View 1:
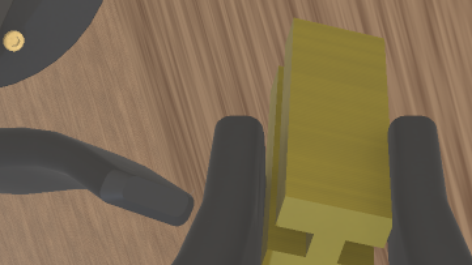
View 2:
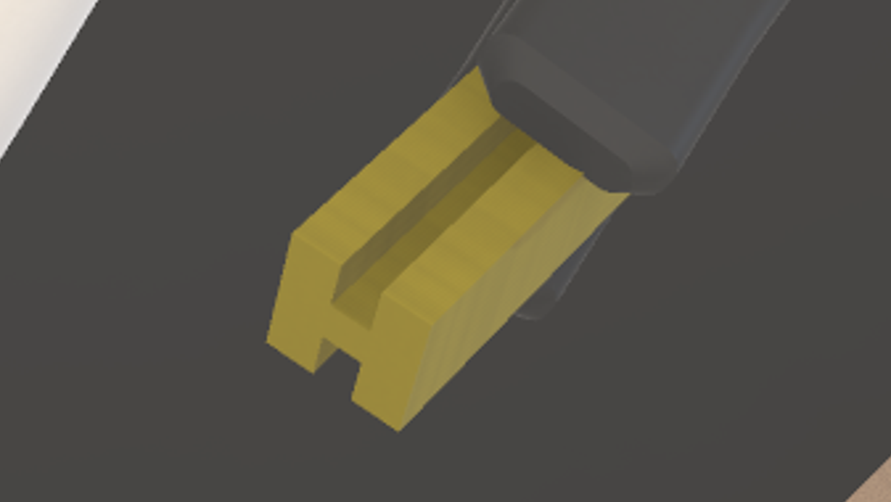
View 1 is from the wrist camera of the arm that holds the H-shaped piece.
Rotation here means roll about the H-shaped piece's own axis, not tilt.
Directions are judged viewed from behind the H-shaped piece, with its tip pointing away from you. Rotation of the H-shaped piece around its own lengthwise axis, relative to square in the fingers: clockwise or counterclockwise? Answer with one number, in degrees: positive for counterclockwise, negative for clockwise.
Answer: -15.6
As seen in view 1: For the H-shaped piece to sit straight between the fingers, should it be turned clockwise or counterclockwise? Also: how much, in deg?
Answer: counterclockwise, 15.6°
